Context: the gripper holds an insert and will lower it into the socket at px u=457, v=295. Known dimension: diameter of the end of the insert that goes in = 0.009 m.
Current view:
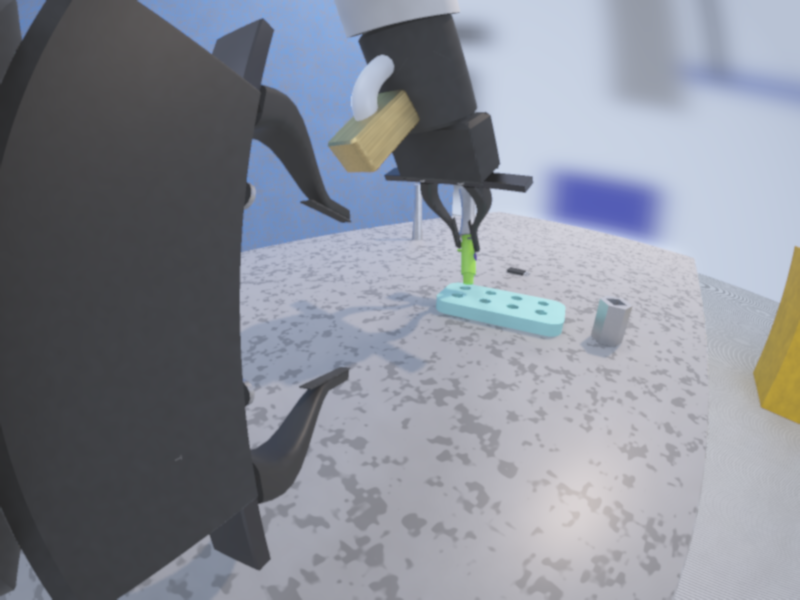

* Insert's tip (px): (468, 283)
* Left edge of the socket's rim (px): (451, 294)
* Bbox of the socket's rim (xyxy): [451, 293, 463, 297]
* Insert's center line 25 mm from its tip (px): (468, 255)
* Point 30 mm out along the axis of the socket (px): (460, 260)
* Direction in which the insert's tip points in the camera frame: [-0.06, 0.99, -0.16]
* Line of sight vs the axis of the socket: 68°
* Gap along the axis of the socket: 9 mm
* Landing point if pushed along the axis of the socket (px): (467, 293)
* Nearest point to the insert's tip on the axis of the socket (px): (458, 285)
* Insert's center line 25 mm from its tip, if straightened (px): (470, 254)

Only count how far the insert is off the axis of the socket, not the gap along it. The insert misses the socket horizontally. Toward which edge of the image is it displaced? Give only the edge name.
right

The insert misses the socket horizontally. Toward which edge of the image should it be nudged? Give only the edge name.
left

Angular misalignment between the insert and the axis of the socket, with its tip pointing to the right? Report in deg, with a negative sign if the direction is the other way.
4

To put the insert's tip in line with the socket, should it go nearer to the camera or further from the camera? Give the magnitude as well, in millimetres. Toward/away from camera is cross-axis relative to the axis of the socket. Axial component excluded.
Unclear from this view: somewhere between 12 mm nearer and 1 mm nearer. A closer look or another angle would help.

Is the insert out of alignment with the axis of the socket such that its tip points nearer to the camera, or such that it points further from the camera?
Nearer

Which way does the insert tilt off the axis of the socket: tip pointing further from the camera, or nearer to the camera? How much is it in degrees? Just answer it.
32° nearer
